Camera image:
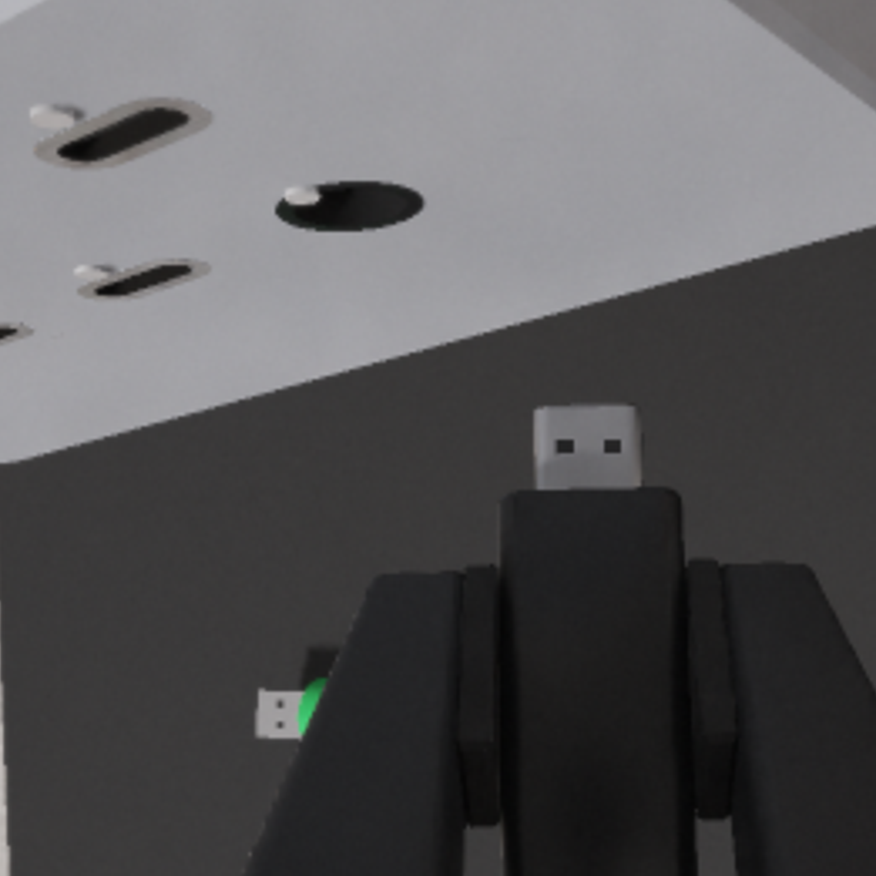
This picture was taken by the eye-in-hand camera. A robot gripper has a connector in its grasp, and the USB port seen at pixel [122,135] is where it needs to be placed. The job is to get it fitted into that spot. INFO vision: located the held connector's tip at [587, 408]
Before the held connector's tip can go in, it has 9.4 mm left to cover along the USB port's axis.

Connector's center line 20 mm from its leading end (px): [594, 670]
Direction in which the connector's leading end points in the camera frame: [-0.03, -0.97, 0.26]
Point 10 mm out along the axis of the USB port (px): [132, 325]
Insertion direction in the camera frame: [-0.11, -0.97, 0.20]
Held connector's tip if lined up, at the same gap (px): [131, 312]
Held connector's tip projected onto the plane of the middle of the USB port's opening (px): [574, 291]
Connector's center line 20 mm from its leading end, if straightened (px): [617, 669]
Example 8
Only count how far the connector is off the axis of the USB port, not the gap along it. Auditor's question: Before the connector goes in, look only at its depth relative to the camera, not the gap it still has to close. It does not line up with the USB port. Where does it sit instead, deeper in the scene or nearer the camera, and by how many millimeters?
Deeper in the scene, 37 mm
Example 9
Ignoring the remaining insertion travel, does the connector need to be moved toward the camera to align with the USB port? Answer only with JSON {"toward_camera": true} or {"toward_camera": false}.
{"toward_camera": true}
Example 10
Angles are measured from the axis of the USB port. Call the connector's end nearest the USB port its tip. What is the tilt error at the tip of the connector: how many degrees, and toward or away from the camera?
3.1° away from the camera
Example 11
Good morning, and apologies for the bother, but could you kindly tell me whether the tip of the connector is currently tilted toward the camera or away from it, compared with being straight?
Away
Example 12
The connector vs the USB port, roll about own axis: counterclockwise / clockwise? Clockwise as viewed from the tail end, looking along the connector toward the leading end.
Clockwise
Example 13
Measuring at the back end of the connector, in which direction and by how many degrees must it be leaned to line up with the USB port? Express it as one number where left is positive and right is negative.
-5.3°
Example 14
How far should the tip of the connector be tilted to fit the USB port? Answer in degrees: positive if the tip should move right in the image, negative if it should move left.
-5.3°
